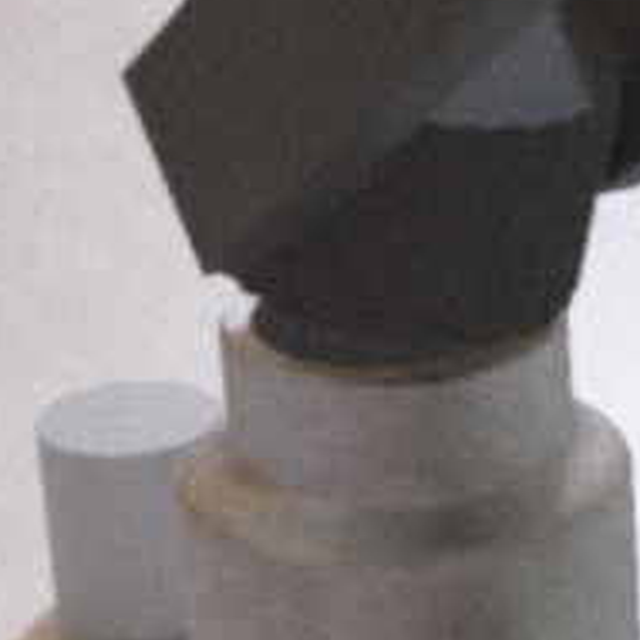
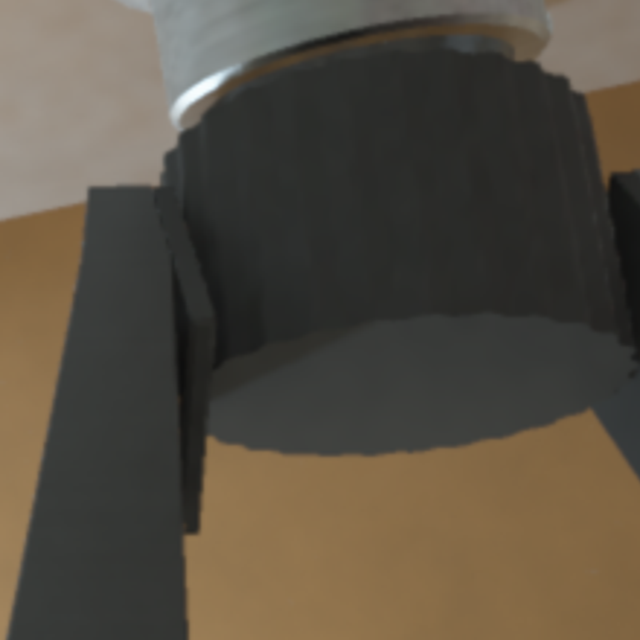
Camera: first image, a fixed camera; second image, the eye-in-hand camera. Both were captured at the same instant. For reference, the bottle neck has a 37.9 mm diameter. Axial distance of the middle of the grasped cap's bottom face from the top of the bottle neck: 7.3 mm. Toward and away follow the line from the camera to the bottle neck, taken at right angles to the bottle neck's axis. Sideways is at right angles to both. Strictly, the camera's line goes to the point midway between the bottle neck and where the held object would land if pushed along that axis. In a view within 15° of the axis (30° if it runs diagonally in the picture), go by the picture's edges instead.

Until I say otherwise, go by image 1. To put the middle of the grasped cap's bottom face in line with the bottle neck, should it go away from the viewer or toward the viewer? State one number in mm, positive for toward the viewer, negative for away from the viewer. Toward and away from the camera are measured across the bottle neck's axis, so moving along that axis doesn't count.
0.2

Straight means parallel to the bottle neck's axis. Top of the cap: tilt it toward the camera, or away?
Away
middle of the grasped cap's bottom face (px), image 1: (387, 247)
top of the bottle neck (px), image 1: (393, 310)
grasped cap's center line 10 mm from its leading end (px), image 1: (402, 166)
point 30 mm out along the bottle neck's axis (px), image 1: (374, 49)
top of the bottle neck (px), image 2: (354, 89)
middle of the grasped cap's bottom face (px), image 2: (366, 157)
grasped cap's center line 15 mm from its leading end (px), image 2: (383, 290)
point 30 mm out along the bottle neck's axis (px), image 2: (406, 372)
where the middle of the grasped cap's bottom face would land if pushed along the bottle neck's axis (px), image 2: (353, 90)
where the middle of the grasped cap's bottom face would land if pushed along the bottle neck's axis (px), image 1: (392, 310)
